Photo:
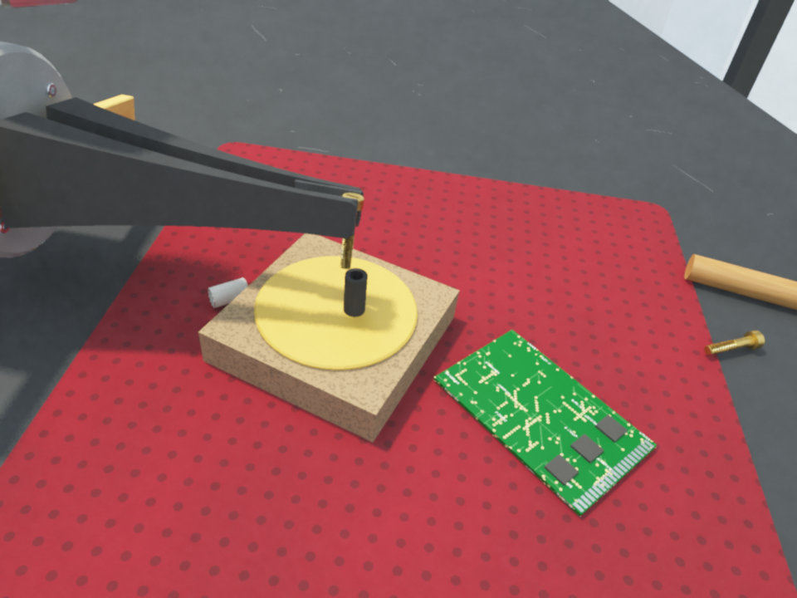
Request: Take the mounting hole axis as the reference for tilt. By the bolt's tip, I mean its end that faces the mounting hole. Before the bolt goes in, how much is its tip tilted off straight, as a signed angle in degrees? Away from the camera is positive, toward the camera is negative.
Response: -15°
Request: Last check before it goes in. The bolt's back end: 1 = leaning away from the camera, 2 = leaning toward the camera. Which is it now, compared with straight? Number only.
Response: 1
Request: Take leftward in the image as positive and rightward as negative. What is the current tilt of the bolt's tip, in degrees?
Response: 3°
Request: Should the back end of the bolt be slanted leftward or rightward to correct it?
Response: It should be slanted leftward.
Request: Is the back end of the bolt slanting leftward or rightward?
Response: It slants rightward.
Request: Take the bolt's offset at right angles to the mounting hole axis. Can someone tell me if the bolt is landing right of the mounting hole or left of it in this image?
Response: It's landing left of it.
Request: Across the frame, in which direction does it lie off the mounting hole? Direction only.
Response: left
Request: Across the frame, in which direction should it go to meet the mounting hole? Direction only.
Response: right
